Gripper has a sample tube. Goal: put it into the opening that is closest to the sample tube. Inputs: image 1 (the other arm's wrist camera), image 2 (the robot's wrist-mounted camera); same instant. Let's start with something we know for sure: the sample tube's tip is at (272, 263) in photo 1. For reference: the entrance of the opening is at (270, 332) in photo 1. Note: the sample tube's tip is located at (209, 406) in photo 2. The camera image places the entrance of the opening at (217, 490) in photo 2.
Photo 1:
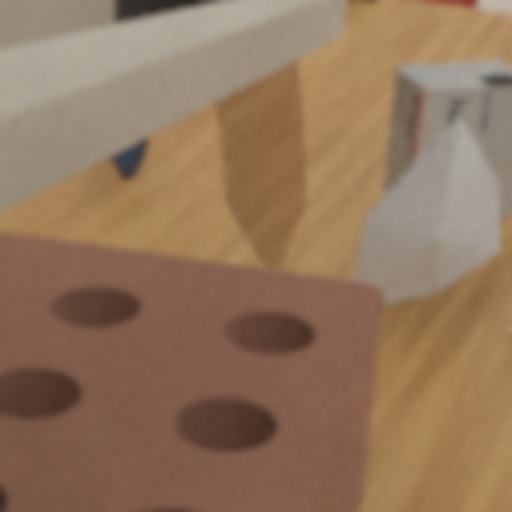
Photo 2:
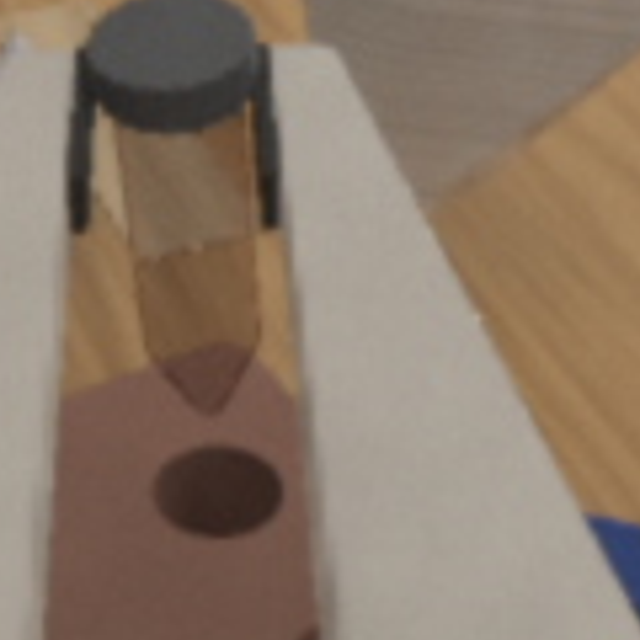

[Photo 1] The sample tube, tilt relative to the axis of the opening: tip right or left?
Right
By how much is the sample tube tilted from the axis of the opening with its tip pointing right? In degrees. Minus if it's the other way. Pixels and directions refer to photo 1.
7.4
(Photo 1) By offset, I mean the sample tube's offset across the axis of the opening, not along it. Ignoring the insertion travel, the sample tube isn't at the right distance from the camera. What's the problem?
It's too far from the camera.
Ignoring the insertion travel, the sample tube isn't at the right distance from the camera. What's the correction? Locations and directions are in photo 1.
Bring it closer to the camera.
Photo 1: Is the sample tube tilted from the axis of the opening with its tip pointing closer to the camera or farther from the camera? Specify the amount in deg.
2.4° farther
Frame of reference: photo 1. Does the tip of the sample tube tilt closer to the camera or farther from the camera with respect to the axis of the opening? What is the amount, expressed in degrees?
2.4° farther
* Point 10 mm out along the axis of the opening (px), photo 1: (273, 276)
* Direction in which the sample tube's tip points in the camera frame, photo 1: [0.08, 0.83, 0.54]
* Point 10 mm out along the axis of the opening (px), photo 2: (218, 423)
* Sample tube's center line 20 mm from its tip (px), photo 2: (195, 273)
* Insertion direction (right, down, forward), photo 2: [0.02, 0.82, 0.57]
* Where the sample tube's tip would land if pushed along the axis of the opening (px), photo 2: (209, 485)
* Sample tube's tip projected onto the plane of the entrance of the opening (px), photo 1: (268, 328)
